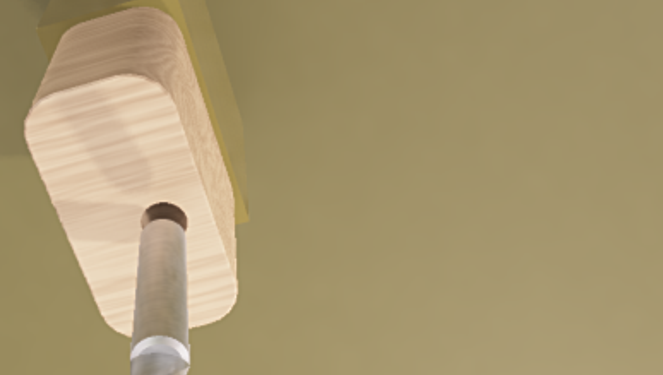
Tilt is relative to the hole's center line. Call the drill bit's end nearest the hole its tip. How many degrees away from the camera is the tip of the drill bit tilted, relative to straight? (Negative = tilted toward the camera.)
5°
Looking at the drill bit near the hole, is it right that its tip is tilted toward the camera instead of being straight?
No
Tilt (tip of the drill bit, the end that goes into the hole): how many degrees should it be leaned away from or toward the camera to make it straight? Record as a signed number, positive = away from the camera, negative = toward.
-5°
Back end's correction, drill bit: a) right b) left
b
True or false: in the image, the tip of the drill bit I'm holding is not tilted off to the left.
False
